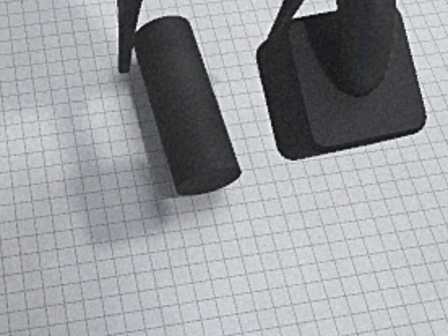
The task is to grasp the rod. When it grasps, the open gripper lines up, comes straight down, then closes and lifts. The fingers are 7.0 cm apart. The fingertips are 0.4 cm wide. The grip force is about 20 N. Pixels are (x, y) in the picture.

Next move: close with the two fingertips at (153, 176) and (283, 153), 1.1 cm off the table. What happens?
It's held firmly, and lifts cleanly.
